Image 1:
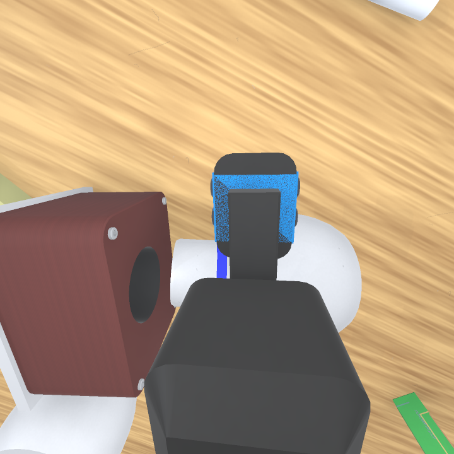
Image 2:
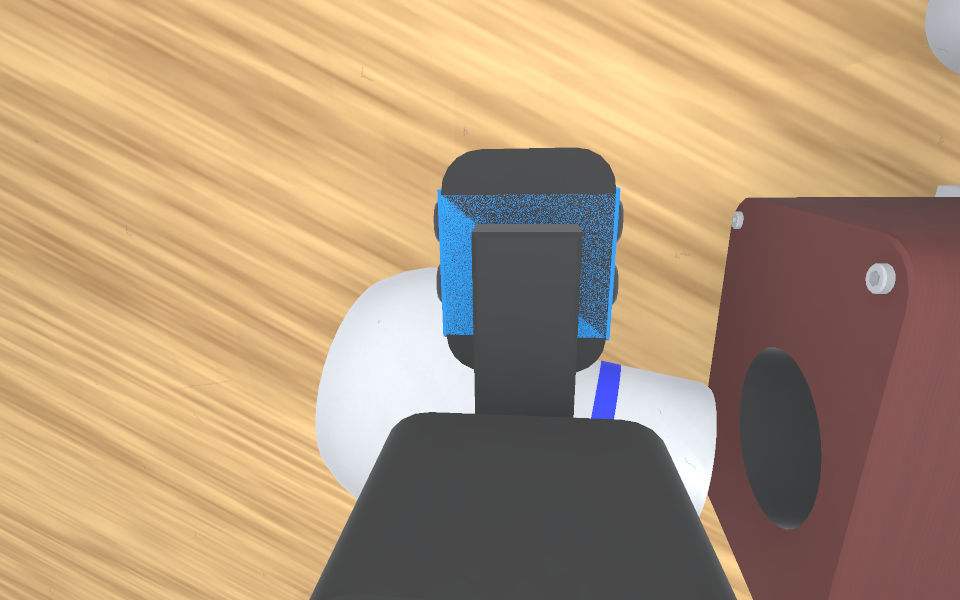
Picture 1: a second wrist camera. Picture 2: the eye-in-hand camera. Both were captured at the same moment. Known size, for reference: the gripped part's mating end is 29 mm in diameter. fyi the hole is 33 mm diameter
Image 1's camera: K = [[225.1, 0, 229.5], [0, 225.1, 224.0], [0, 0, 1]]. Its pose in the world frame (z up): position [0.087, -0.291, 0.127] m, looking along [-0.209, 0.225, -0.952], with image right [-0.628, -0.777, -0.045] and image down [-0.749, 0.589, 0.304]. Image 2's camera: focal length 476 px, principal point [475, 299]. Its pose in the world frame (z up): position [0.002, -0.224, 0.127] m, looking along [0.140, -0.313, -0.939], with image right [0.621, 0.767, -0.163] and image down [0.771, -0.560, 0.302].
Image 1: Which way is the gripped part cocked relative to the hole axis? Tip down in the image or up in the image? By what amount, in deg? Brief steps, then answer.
Tip at [174, 271]
50 mm back along its center line: [284, 274]
If it were straight, that would be at [289, 272]
The difference has a component of 2.4 px down in the image
At about 2.29 px/mm, that's 2.4 / 2.29 = 1.0 mm
Its back end leans asin(1.0 / 50) = 1° that way, so its tip points up in the image
Final answer: 1° up
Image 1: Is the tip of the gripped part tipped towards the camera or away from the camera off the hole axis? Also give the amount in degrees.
11° towards
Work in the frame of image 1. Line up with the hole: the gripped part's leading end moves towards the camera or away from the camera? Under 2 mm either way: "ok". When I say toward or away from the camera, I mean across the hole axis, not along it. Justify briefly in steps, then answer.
Image 1: tip at [174, 271], hole at [147, 283]
Image 2: tip at [695, 455], hole at [773, 433]
Let g be the gap along the axis, d the offset away from image 1's camera, and s the offset downward in image 1
s ≈ -5.2 mm
In image 1 it looks 11.0 mm out along the axis: 0.92 g + 0.38 d + 0.01 s = 11.0
In image 2 it looks 5.2 mm across the axis (down is positive): -0.89 d - 0.46 s = 5.2
Solving: g = 13.3 mm, d = -3.2 mm
Final answer: away
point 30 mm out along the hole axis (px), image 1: [213, 283]
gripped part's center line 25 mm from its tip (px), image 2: [570, 423]
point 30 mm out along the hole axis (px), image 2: [610, 422]
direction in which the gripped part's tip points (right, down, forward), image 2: [0.95, 0.18, -0.26]
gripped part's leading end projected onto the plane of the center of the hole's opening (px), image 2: [768, 461]
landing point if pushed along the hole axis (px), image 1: [145, 271]
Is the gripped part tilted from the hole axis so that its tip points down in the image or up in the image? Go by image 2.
down
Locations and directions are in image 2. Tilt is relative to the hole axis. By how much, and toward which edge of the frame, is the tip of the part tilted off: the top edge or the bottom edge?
10° toward the bottom edge
